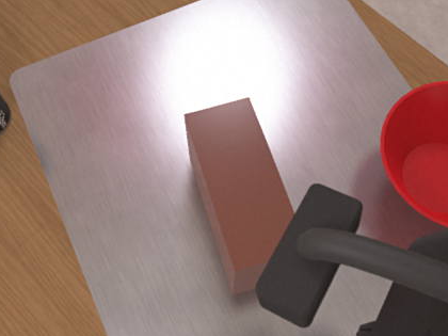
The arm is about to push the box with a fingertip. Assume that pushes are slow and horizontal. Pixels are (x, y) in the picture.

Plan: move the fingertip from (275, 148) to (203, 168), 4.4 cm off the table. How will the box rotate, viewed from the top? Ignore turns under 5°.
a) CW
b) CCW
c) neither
b
